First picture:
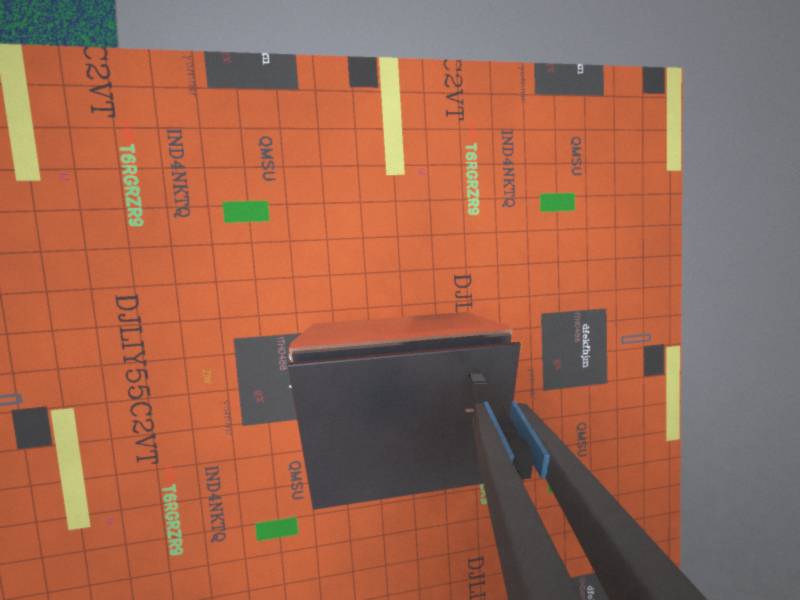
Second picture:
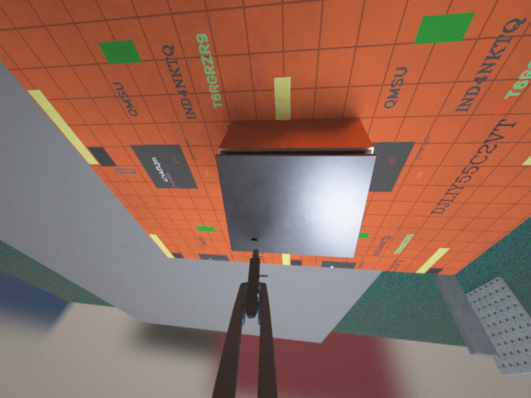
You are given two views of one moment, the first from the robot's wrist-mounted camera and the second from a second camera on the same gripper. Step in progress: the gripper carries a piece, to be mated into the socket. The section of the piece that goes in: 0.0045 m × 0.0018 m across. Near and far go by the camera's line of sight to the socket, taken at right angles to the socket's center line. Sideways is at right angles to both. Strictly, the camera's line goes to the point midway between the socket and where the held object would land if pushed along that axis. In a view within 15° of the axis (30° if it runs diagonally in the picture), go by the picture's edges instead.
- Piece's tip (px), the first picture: [475, 375]
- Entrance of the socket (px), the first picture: [474, 376]
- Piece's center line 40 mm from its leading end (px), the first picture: [518, 461]
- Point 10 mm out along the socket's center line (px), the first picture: [484, 391]
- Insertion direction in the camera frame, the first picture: [-0.15, -0.34, 0.93]
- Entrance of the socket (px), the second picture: [254, 239]
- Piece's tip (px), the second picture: [255, 250]
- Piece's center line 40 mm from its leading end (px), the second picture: [251, 309]
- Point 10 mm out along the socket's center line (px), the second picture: [251, 249]
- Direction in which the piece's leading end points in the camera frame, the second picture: [0.00, -0.55, 0.84]
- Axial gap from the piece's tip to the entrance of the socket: 6 mm
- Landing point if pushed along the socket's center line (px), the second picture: [257, 244]
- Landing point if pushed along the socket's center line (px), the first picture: [470, 367]
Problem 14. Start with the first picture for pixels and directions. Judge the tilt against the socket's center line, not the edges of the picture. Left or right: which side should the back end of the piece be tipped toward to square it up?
Right
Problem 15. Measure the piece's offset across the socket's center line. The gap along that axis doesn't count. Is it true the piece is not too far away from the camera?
Yes
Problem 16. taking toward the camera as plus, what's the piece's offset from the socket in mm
+5 mm
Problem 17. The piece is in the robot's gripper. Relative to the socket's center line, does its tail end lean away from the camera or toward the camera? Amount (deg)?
Toward, 7°
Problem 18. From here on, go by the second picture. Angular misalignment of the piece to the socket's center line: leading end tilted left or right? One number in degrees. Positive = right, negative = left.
-7
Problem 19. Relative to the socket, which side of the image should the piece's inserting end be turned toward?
Right
